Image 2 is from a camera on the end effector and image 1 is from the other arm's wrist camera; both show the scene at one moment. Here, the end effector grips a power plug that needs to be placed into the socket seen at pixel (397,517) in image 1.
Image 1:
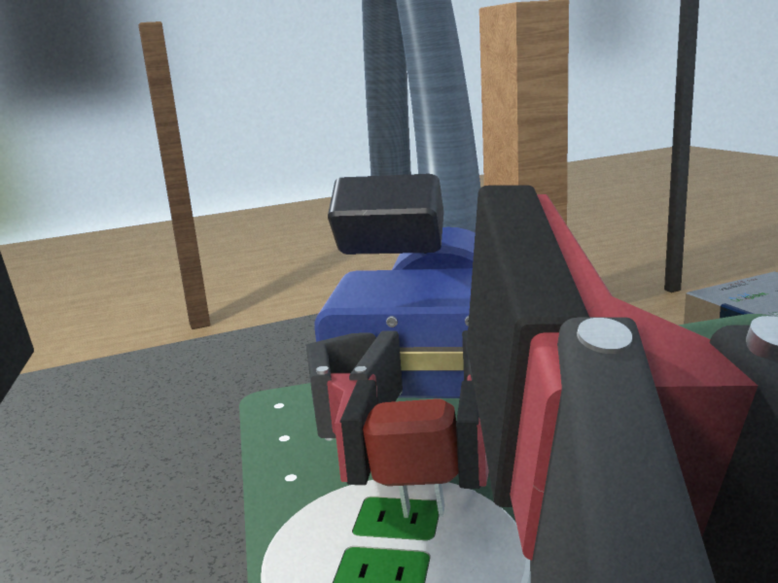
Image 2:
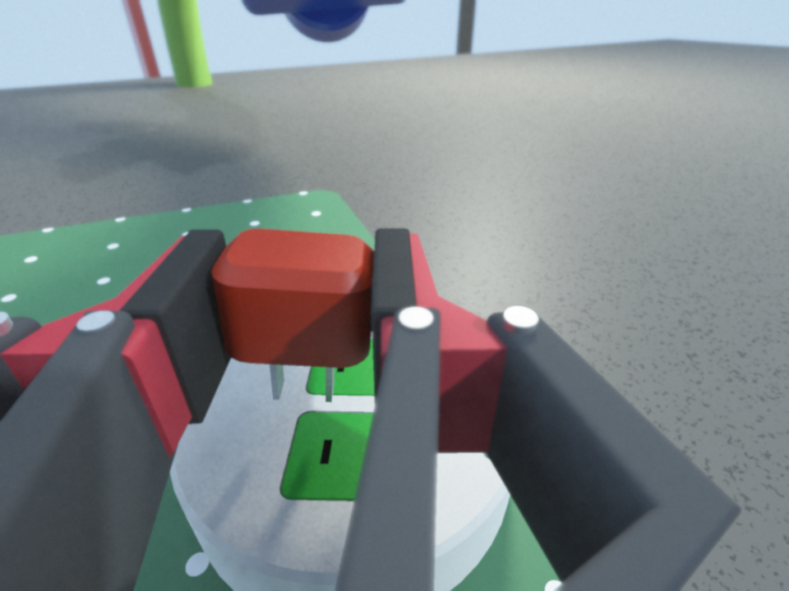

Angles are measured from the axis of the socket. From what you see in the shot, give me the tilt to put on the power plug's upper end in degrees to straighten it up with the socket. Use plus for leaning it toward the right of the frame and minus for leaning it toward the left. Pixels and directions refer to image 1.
5°

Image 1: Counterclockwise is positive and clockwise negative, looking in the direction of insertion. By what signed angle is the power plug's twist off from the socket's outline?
+2°

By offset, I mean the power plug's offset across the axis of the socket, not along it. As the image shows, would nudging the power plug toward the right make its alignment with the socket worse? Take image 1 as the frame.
Yes

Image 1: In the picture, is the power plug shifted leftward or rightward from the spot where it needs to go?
It's shifted rightward.

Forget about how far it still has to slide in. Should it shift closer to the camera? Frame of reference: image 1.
No

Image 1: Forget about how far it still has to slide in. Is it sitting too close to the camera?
Yes
